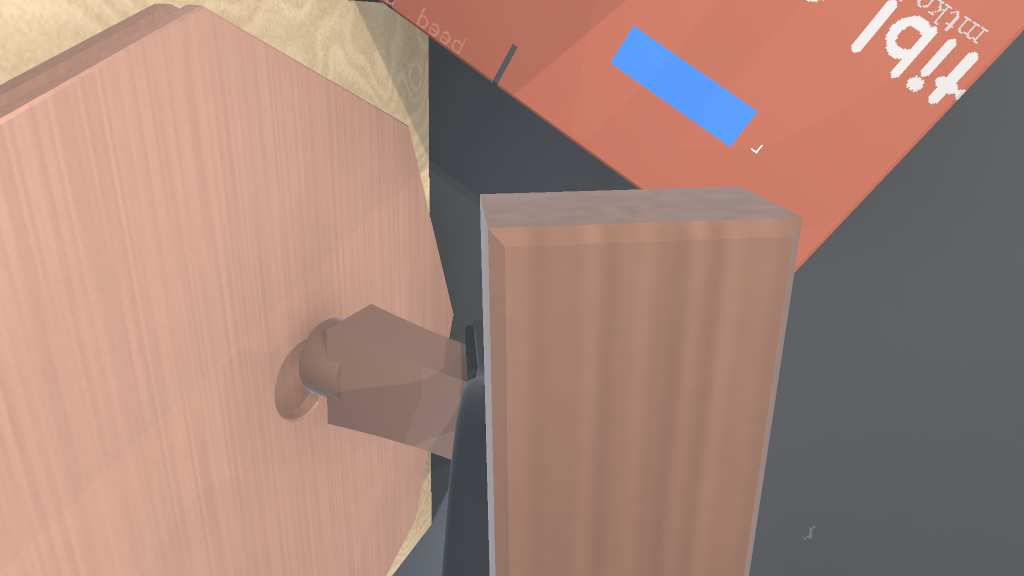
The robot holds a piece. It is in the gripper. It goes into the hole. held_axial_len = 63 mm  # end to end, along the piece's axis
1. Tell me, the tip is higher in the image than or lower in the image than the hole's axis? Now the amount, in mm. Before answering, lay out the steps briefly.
Tip at (324, 354), hole at (303, 380)
Gap along the axis ≈ 2.3 mm
Pushed straight in, it lands at (314, 351)
Its miss has a component of 30.7 px up in the image
Scale that way ≈ 4.98 px/mm
Offset = 30.7 / 4.98 = 6.2 mm
Answer: higher, 6.2 mm

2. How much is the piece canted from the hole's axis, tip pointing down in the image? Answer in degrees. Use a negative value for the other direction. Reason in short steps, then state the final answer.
Tip at (324, 354)
20 mm back along its center line: (407, 383)
If it were straight, that would be at (409, 375)
The difference has a component of 8.0 px down in the image
At about 5.22 px/mm, that's 8.0 / 5.22 = 1.5 mm
Its tail end leans asin(1.5 / 20) = 4° that way, so its tip points up in the image
Answer: -4

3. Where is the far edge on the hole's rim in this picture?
(325, 385)

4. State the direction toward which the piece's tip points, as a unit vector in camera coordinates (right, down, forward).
[-0.90, -0.25, 0.35]

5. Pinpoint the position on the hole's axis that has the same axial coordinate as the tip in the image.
(313, 382)
